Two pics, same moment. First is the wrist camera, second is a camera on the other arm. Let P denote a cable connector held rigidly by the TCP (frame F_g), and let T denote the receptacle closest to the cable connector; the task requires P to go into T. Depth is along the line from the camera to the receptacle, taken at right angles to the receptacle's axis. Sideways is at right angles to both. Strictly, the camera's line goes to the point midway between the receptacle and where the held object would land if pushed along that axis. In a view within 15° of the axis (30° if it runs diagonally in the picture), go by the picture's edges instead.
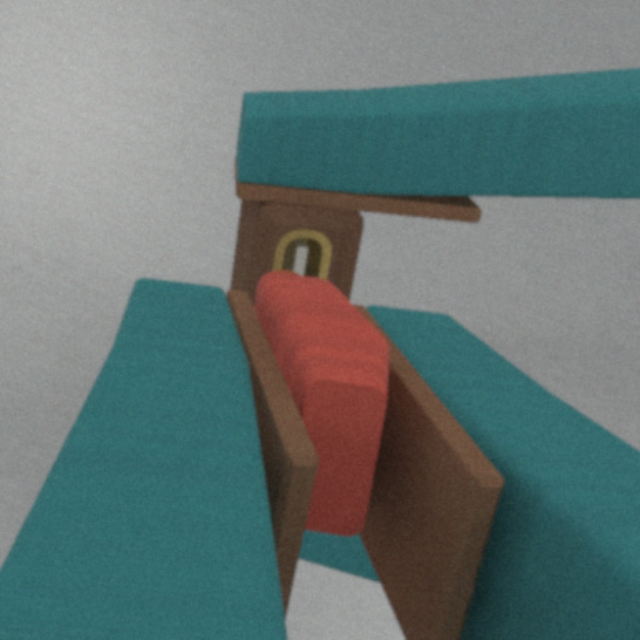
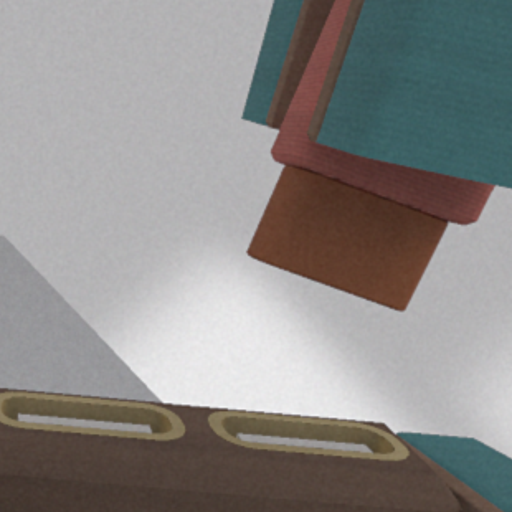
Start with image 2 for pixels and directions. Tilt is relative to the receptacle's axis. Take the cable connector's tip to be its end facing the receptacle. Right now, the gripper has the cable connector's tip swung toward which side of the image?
Left
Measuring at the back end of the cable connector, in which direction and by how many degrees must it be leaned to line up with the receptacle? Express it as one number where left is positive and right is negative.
+10°
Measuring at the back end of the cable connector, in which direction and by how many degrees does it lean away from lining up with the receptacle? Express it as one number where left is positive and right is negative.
-10°
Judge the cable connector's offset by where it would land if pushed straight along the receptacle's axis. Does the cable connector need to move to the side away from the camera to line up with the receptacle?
No
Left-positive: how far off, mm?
1.8 mm
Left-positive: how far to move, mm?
-1.8 mm
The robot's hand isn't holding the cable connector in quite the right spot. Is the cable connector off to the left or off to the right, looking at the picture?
It's off to the left.
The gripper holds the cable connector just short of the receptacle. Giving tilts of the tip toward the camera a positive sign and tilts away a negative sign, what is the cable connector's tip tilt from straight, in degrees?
+10°
